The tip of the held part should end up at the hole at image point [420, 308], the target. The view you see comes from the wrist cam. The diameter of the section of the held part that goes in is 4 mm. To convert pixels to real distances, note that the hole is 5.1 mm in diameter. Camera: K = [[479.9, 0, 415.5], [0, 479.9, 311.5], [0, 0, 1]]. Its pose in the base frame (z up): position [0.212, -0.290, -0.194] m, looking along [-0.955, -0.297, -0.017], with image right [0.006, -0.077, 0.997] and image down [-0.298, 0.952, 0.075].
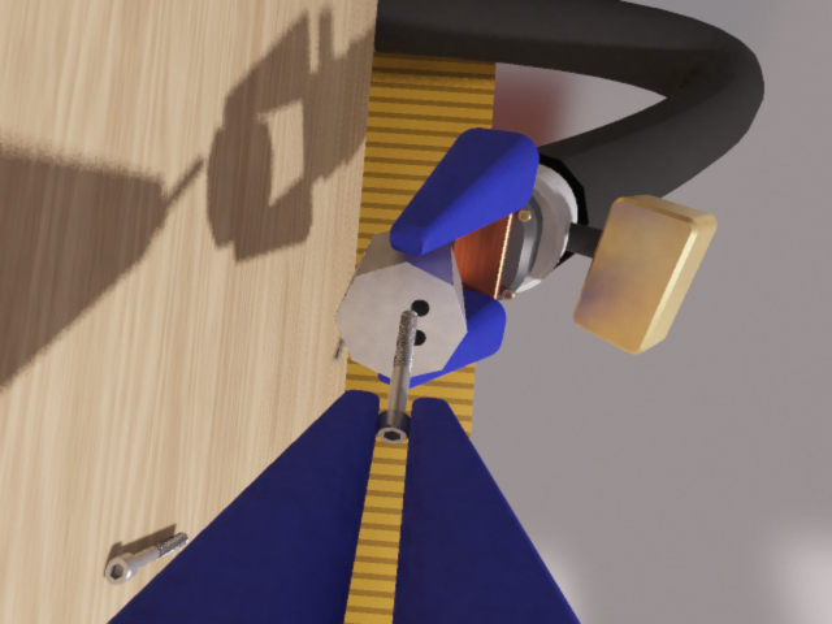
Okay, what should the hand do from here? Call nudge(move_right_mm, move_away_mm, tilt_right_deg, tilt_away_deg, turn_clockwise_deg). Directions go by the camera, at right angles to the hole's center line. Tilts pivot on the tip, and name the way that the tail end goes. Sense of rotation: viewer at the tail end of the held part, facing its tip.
nudge(2.4, 3.6, 1, -18, 0)
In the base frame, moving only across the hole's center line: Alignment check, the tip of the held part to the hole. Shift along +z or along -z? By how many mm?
2 mm +z
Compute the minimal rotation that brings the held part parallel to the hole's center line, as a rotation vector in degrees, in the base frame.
[1, -1, -18]
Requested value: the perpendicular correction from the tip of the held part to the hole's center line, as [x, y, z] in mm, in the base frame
[-2.5, 2.7, 2.3]
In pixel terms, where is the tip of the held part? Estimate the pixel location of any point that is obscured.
(409, 315)
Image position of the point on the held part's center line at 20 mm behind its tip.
(399, 383)
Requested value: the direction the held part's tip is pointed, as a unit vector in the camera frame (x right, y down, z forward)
[0.09, -0.69, 0.72]
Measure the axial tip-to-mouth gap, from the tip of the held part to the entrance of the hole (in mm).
12
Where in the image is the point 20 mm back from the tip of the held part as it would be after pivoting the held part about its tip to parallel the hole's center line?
(403, 360)
